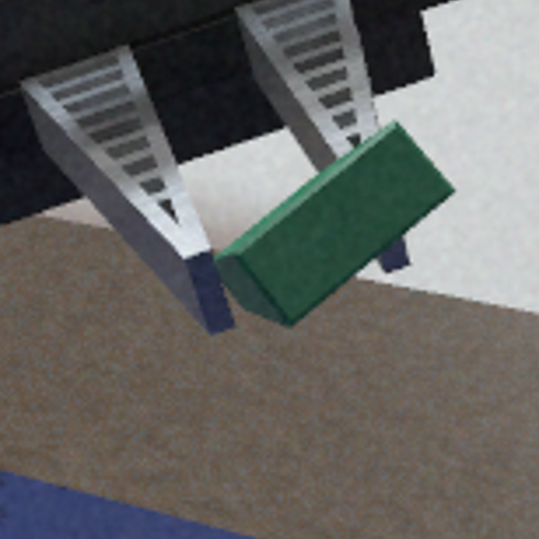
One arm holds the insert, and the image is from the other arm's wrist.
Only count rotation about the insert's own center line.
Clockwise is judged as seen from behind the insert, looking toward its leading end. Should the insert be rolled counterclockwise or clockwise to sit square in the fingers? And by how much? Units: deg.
Counterclockwise, 19 degrees
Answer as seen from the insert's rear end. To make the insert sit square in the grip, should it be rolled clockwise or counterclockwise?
Counterclockwise
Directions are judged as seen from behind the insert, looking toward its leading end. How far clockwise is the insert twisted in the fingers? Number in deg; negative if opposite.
19
